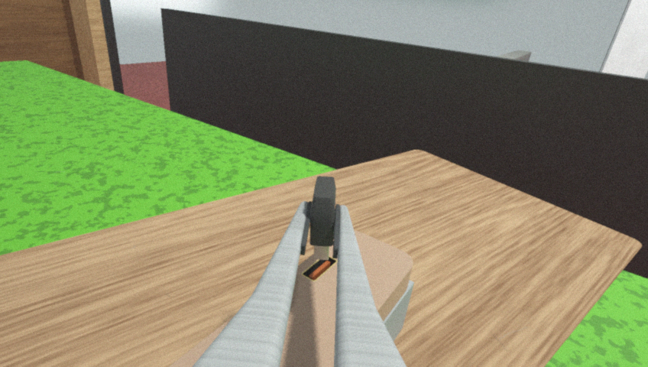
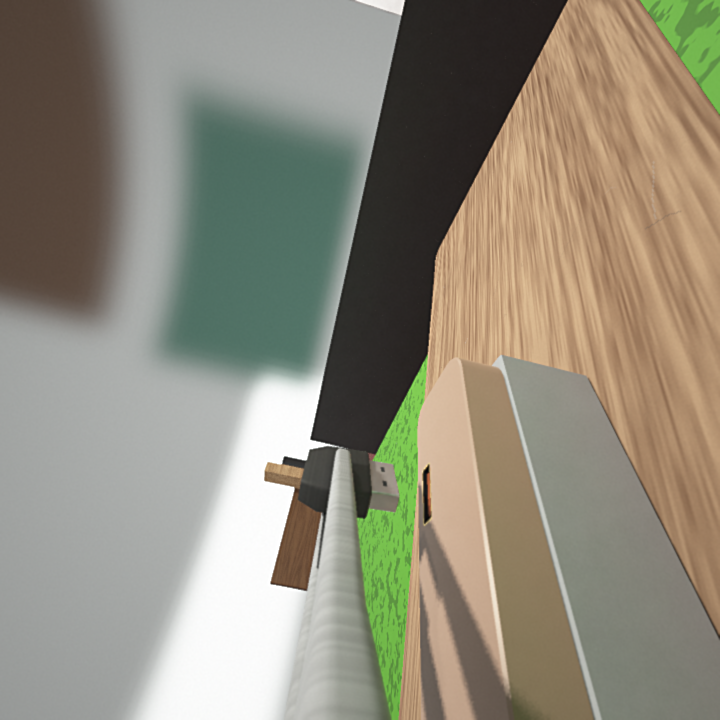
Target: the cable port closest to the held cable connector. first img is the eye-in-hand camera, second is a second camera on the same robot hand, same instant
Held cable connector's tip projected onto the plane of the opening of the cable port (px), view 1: [319, 267]
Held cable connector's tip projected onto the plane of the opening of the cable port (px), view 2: [426, 493]
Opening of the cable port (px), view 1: [320, 267]

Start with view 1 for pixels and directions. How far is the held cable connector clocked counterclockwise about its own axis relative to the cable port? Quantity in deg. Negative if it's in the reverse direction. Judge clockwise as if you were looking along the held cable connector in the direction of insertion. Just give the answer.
31.9

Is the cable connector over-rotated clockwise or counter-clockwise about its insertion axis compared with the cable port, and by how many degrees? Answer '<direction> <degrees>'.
counter-clockwise 31.9
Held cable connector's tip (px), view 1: [322, 247]
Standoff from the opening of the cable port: 11.1 mm

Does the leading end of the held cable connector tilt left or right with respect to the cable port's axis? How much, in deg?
Right, 3.2°

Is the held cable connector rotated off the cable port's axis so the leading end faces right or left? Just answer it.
Right
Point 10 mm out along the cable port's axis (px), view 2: [397, 486]
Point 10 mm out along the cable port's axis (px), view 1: [322, 249]
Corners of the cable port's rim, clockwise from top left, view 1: [301, 274], [325, 255], [337, 260], [314, 281]
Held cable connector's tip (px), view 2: [394, 486]
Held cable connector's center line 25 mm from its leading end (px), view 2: [318, 474]
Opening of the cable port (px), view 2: [426, 493]
